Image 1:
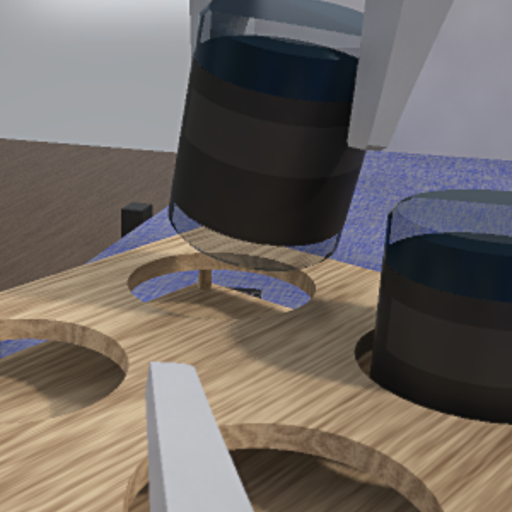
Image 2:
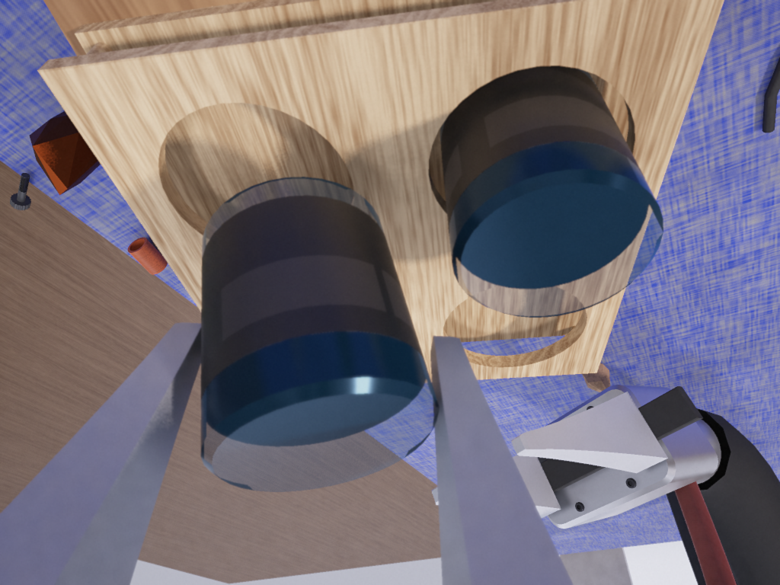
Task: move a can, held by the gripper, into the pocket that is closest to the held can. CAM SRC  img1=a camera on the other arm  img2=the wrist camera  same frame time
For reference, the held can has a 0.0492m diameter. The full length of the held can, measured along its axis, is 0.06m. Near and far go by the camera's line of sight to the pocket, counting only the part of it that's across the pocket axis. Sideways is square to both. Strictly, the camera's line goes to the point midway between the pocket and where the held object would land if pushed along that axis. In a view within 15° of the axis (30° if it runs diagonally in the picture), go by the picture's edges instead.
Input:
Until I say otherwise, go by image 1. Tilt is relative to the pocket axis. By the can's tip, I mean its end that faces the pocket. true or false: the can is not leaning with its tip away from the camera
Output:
false
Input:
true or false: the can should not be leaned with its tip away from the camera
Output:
true
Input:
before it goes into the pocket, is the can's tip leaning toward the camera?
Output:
no
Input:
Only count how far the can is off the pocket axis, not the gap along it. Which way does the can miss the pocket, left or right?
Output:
right
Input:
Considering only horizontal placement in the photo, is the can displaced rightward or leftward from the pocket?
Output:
It's displaced rightward.
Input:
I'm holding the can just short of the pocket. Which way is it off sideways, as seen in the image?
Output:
Right.
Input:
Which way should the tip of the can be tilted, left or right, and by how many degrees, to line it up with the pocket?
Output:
Right, 8 degrees
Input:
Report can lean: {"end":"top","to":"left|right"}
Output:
{"end":"top","to":"right"}
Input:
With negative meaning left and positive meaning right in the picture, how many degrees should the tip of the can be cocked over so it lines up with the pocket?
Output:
8°
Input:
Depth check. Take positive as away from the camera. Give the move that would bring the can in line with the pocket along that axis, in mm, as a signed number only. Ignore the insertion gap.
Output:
+11.0
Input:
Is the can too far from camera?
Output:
No
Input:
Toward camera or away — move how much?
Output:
11.0 mm away from the camera.
